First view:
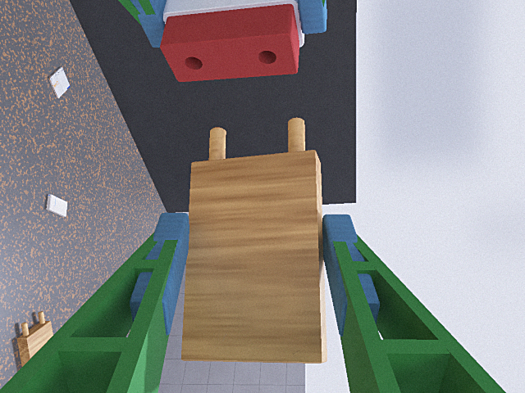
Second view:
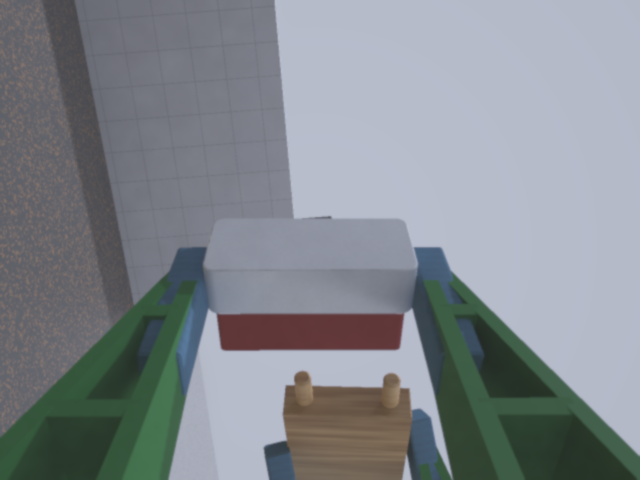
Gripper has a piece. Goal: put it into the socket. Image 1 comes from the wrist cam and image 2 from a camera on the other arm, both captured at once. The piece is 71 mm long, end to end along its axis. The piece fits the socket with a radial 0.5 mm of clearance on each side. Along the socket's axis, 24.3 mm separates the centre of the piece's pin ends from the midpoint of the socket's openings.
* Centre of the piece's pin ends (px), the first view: (256, 125)
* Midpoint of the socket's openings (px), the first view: (229, 60)
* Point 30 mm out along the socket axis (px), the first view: (218, 134)
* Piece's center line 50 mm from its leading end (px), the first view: (254, 283)
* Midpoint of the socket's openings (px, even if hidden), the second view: (310, 325)
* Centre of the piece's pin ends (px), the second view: (347, 378)
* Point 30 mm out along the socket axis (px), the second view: (310, 402)
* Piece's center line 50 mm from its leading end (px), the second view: (347, 456)
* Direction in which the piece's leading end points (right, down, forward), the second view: [-0.04, -0.72, -0.70]
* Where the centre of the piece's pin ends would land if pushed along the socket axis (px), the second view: (350, 314)
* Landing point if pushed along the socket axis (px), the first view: (262, 66)

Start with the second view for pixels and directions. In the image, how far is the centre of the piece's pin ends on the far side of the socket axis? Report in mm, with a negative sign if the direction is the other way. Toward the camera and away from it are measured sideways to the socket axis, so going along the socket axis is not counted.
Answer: 5

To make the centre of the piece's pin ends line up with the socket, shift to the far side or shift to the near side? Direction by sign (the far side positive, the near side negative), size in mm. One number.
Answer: -5

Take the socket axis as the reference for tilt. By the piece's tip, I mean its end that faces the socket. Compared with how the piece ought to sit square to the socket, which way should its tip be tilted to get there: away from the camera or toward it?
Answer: Away from the camera

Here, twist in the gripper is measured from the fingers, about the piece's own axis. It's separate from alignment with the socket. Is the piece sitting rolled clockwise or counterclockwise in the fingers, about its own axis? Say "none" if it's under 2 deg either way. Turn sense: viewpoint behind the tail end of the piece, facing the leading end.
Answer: Counterclockwise

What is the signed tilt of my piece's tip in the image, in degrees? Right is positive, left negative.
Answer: -2°

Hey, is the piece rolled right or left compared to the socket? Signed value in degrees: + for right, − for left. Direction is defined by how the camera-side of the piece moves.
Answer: -4

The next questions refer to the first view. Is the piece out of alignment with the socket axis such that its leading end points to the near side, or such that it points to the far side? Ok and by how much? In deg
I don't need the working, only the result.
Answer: Near side, 8 deg
